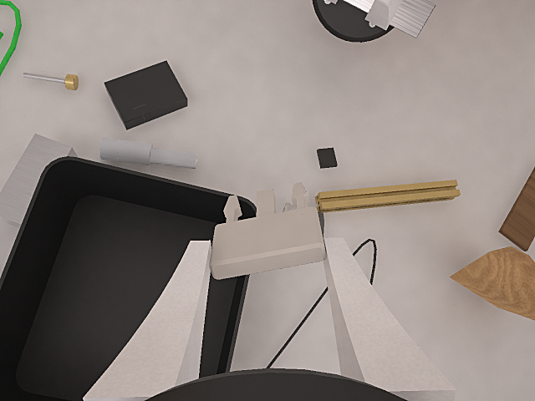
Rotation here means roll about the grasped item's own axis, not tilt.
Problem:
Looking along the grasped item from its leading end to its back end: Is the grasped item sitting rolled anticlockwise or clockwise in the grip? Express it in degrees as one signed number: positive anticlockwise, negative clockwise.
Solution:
-11
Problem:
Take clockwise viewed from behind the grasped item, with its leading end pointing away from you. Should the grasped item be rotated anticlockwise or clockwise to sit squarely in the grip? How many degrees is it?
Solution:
11° clockwise
